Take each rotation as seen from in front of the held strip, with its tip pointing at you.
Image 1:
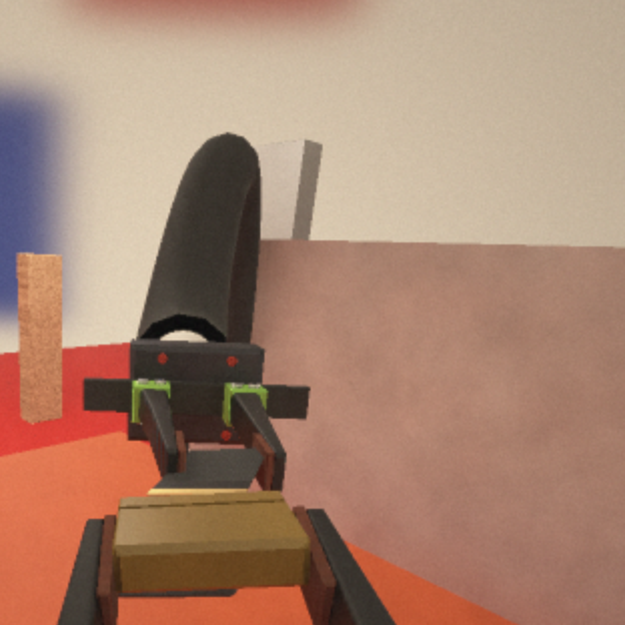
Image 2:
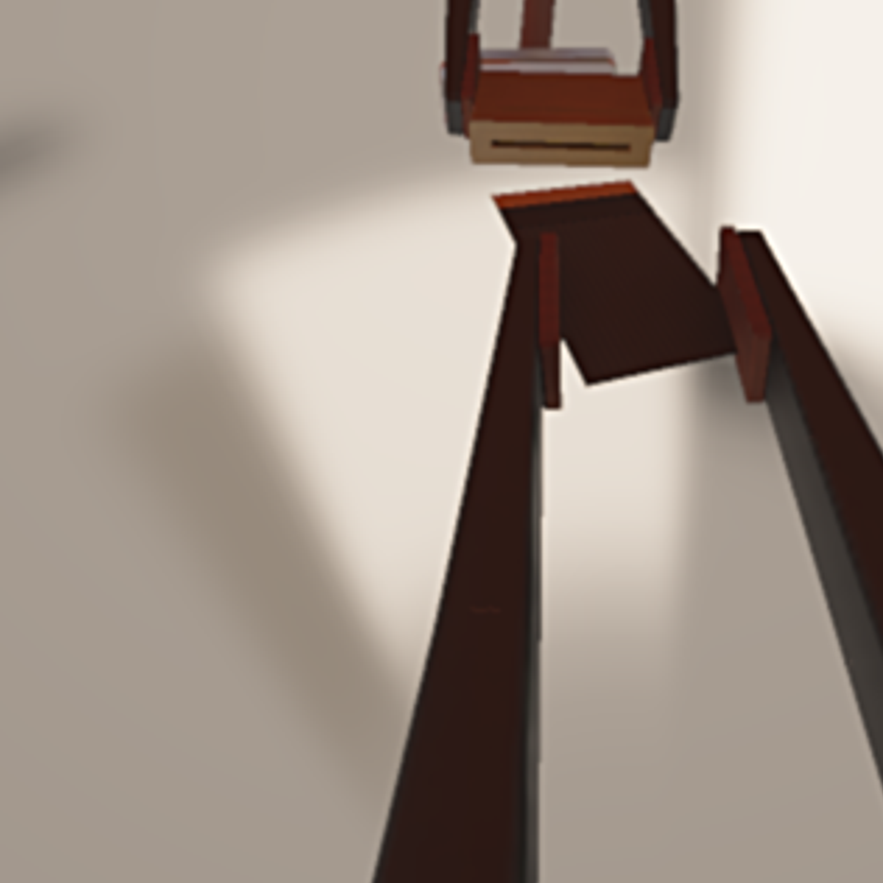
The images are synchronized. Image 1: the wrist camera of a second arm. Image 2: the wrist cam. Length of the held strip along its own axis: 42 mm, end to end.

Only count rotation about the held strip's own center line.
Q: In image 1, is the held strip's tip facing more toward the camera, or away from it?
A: toward

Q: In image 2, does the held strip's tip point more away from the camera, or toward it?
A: away

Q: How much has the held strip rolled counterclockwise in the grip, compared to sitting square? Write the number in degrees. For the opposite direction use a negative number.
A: 11
